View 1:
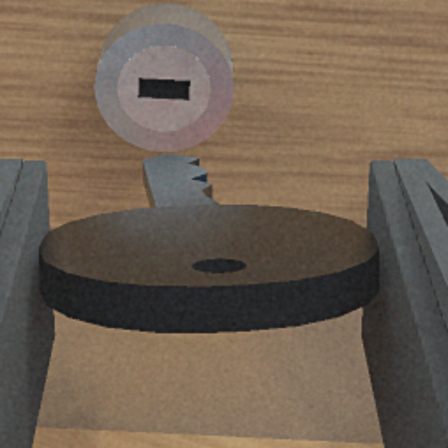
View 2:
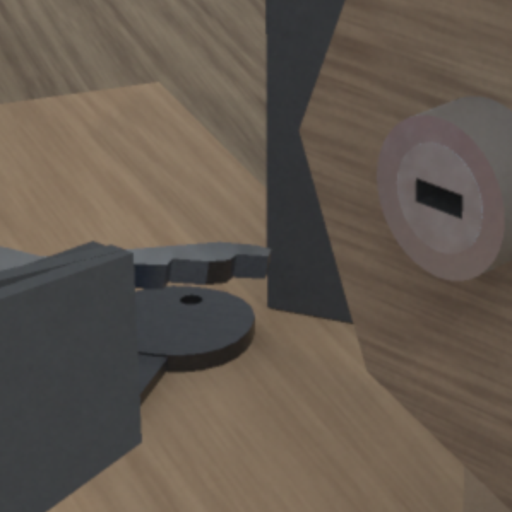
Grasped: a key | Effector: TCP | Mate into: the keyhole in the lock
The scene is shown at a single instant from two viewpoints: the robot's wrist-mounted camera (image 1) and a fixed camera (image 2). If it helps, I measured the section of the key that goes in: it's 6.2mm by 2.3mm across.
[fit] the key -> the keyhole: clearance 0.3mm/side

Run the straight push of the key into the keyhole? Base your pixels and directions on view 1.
No. Tilt the key's tail end 5° left and 16° away from the camera, pivoting on its tip. Twist it 3° clockwise, as seen from its tail end. Shift the key 1 mm left and 2 mm away from the camera. Then guide it straight in.
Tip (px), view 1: [169, 164]
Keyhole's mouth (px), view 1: [164, 89]
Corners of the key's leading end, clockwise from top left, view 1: [160, 154], [177, 154], [177, 174], [161, 175]
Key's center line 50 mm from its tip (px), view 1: [219, 288]
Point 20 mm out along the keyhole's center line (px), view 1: [158, 155]
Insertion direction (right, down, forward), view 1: [0.00, -0.38, 0.93]
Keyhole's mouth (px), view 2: [439, 198]
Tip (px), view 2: [262, 258]
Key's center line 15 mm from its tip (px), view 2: [158, 268]
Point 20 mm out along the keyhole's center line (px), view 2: [304, 254]
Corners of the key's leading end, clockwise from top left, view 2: [256, 245], [271, 249], [267, 272], [253, 267]
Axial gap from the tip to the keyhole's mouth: 27 mm
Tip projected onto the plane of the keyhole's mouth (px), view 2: [449, 181]
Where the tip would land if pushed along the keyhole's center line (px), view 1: [175, 73]
